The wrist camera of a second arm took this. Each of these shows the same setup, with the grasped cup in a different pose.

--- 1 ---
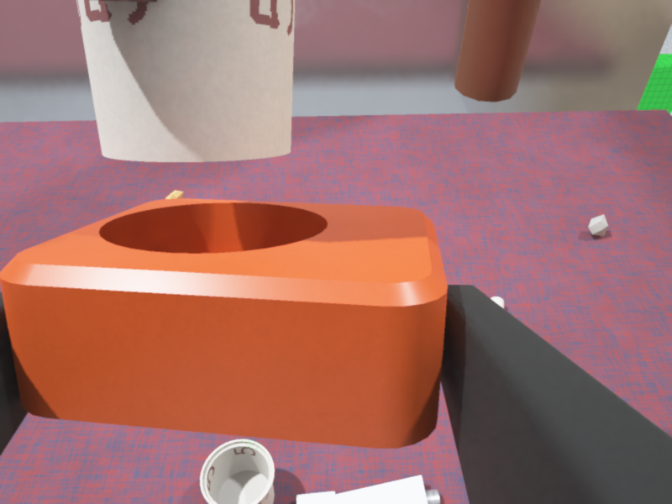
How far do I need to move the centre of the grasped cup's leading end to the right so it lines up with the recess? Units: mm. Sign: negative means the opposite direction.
2
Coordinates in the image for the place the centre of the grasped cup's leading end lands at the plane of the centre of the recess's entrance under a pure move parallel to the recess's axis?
(204, 222)

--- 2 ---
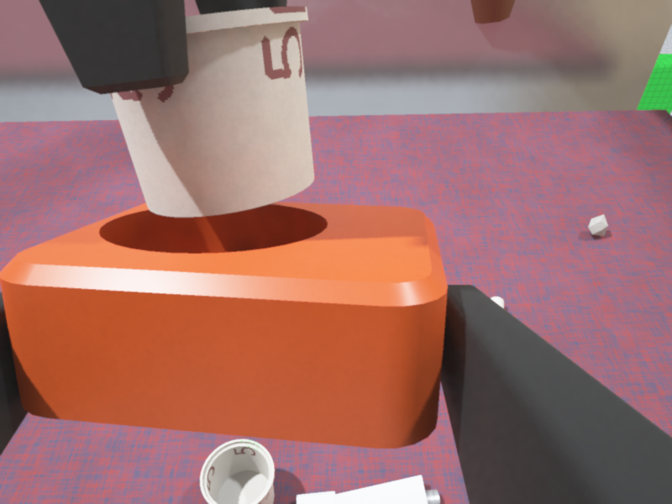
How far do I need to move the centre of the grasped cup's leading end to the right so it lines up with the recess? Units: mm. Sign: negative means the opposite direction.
-3
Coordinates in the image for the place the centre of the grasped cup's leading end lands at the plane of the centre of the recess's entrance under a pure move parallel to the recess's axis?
(233, 214)

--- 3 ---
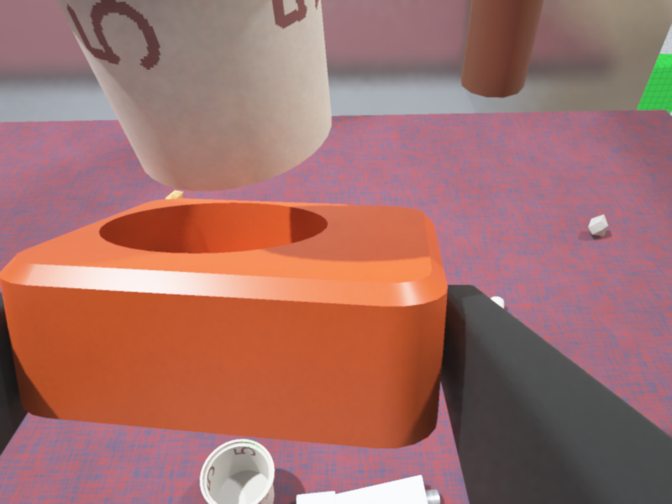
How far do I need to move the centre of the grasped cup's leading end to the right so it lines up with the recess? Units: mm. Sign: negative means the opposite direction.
-4
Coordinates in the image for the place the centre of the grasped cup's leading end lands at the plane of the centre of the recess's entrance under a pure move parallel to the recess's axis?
(239, 229)

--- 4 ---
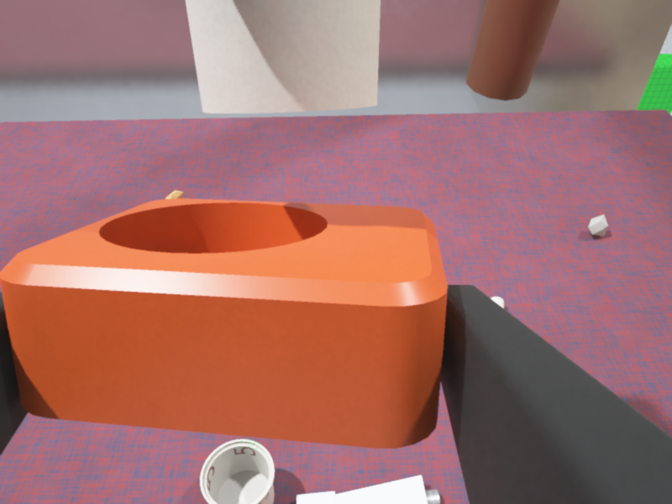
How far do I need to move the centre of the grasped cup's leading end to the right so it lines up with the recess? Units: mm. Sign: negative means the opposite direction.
-13
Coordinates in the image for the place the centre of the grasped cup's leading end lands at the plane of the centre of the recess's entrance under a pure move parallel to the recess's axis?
(292, 215)

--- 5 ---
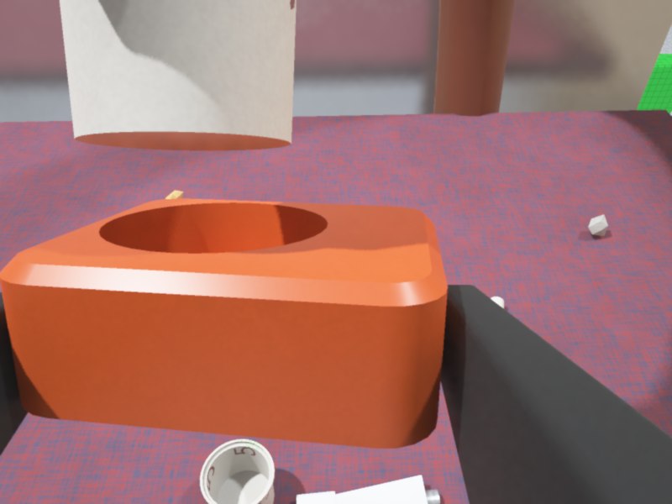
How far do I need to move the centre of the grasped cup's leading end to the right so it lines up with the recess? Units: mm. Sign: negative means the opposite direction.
4
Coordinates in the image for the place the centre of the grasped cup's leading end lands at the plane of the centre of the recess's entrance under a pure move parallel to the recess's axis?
(194, 237)

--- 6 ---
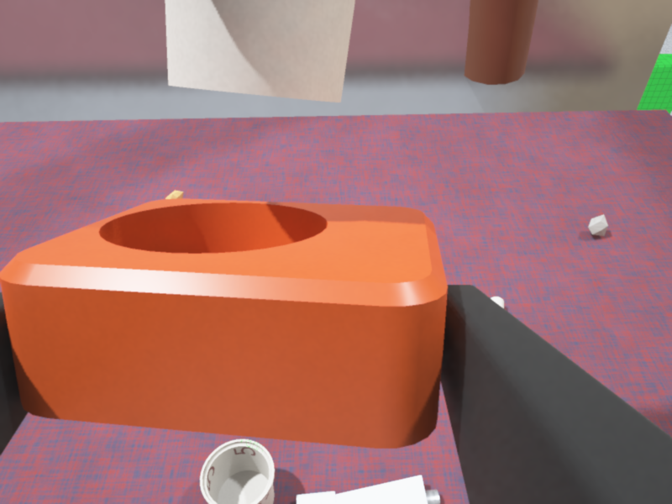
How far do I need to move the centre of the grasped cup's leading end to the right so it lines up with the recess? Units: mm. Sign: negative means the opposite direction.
-8
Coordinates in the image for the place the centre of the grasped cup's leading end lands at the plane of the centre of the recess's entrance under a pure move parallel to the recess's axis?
(260, 212)

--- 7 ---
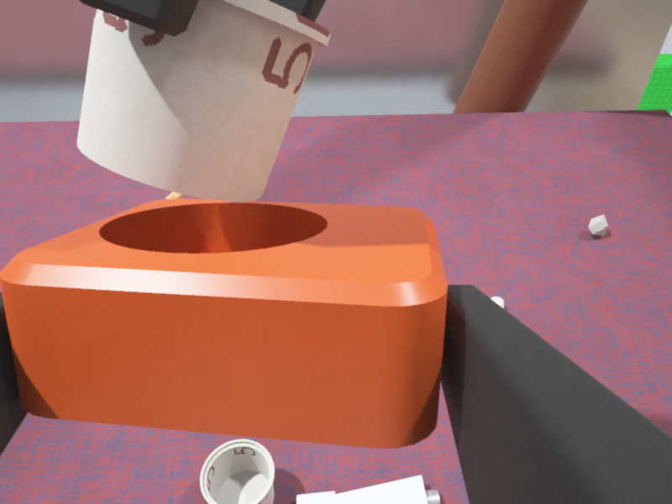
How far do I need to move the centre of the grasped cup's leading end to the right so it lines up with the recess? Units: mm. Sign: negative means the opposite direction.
6
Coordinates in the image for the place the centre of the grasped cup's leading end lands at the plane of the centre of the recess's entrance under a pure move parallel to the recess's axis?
(179, 222)
